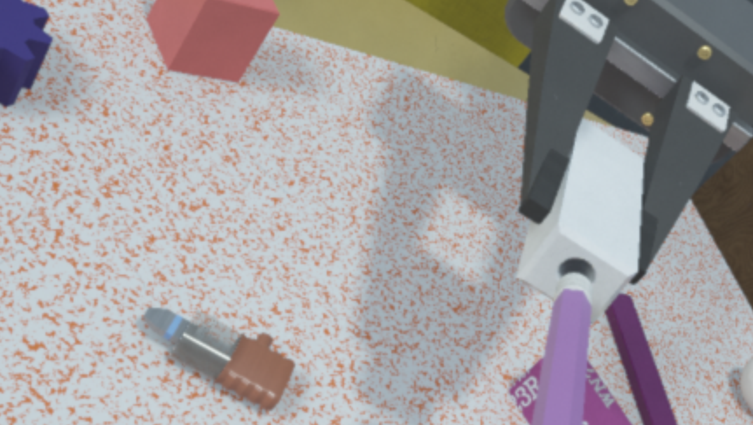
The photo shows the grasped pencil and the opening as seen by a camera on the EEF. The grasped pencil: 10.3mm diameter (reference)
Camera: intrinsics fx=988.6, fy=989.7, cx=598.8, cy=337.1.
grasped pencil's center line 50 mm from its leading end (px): (564, 365)
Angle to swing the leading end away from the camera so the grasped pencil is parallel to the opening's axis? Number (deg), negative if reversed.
-10.5
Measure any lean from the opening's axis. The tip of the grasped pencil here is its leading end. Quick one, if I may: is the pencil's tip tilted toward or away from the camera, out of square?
Away
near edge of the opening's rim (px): (578, 258)
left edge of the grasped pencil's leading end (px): (559, 287)
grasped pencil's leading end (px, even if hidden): (574, 289)
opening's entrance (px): (576, 275)
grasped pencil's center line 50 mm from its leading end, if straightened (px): (557, 398)
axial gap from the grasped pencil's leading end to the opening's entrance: 8 mm
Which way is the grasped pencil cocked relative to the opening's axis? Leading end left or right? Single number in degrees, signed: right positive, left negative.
-0.6
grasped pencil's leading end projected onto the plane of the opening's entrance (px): (576, 275)
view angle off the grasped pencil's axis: 20.8°
